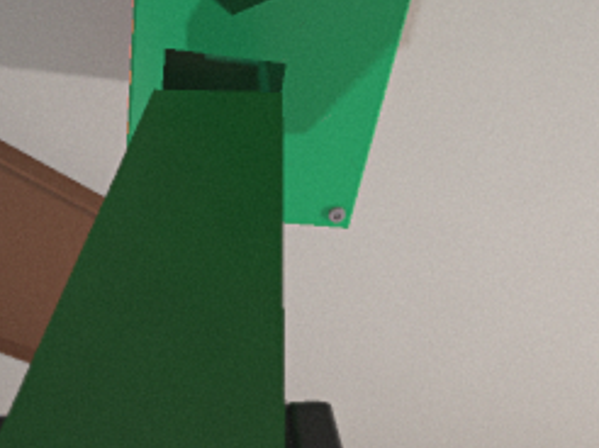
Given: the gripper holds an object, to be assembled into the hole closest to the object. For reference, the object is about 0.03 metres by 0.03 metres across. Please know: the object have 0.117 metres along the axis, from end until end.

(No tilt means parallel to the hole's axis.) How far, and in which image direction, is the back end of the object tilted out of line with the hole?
7° to the left
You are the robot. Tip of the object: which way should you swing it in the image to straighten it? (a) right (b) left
b
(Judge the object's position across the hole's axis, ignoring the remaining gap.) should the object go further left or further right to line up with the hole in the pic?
further right
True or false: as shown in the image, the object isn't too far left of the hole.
False
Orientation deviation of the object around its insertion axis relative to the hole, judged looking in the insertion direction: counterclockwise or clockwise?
counterclockwise
